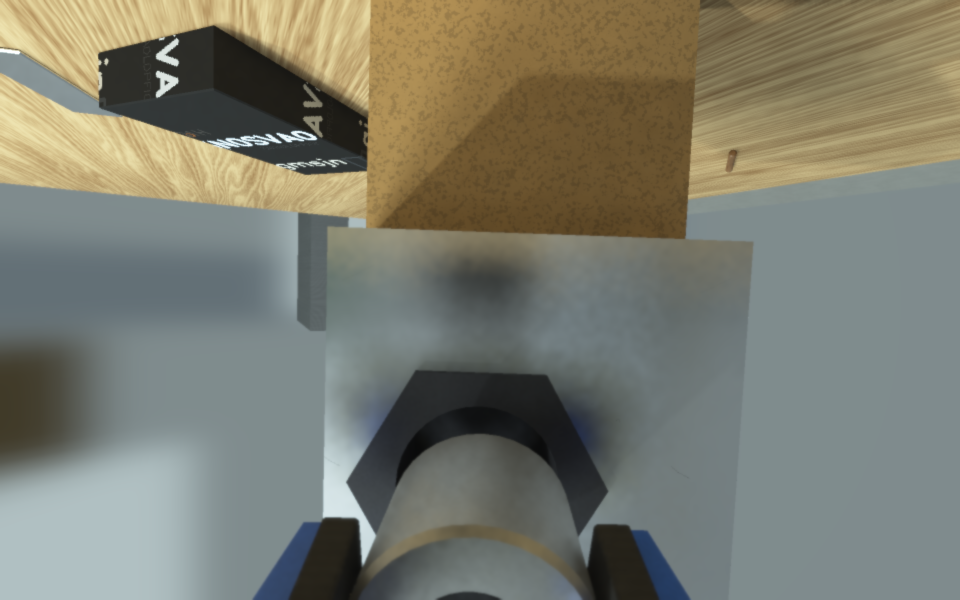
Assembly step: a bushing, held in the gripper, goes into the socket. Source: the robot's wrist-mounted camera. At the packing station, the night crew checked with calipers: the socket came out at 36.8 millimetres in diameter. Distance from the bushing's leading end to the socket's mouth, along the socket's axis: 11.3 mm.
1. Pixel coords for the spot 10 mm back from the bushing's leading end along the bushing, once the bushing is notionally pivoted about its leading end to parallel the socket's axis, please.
[479, 552]

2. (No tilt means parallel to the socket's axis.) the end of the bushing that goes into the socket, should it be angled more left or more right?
left

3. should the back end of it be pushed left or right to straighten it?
right

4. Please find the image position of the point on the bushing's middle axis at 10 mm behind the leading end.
[477, 555]

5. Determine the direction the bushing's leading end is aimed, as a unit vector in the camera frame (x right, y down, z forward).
[0.04, -0.11, 0.99]

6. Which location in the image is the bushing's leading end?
[480, 519]

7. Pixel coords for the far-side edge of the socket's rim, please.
[476, 565]

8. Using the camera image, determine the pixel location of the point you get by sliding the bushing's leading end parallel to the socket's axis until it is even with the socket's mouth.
[480, 490]

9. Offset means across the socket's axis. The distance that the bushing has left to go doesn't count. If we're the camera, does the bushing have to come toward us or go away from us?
toward us

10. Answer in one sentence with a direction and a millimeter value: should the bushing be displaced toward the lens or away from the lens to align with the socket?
It should be displaced 0.9 mm toward the lens.

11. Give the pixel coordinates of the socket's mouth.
[477, 486]

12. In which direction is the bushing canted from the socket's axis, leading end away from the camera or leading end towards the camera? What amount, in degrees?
3 degrees towards

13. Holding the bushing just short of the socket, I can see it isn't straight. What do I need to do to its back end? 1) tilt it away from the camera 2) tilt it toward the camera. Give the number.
2

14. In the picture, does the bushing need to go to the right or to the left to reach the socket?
It needs to go to the left.

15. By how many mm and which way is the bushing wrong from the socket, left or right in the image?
0.7 mm right

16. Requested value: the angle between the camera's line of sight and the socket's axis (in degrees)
27

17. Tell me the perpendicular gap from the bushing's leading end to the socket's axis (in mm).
1.1
